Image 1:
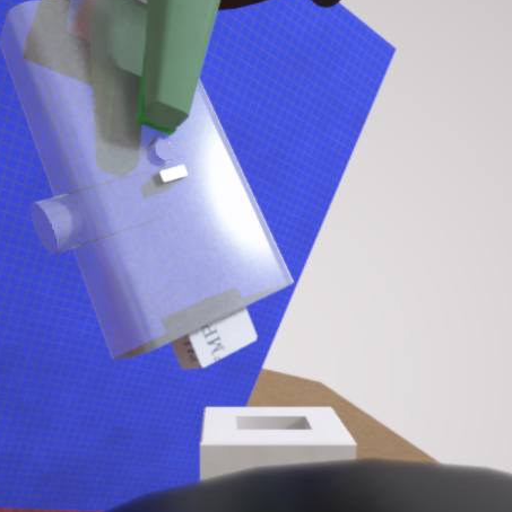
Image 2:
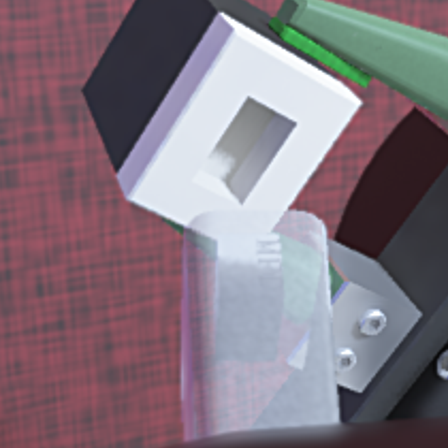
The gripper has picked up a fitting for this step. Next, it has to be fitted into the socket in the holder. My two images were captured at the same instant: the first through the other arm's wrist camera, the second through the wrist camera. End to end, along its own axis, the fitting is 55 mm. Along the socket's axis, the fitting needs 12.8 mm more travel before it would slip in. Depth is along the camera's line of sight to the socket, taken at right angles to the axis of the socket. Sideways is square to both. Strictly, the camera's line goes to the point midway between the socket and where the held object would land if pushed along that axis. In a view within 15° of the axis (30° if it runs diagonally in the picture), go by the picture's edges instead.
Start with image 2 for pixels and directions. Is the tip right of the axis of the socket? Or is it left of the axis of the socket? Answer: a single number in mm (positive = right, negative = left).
-7.4

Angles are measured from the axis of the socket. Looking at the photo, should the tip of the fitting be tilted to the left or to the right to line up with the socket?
To the left.

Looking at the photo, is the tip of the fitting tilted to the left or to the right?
To the right.

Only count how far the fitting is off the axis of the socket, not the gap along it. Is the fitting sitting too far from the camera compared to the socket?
Yes

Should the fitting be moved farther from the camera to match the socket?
No

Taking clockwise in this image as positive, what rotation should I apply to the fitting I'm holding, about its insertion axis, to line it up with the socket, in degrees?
+34°

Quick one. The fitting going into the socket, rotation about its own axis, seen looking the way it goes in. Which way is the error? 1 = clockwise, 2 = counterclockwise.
2

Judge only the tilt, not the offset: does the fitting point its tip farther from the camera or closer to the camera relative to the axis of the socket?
Closer

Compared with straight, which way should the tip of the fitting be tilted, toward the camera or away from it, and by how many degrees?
Away from the camera, 10°

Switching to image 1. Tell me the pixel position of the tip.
(220, 354)

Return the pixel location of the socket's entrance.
(272, 422)

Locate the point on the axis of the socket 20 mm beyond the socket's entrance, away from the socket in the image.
(275, 310)

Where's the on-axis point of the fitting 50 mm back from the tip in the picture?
(97, 54)

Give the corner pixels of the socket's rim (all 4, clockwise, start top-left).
(235, 415), (305, 415), (312, 429), (236, 429)

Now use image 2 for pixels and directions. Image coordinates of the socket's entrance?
(244, 152)

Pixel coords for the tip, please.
(244, 266)

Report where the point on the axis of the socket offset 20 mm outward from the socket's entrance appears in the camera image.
(296, 226)

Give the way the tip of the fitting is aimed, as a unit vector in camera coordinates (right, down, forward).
[0.02, -0.73, 0.68]

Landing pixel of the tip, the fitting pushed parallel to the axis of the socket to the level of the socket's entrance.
(217, 217)

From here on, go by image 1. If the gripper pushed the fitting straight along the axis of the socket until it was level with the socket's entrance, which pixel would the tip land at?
(220, 426)
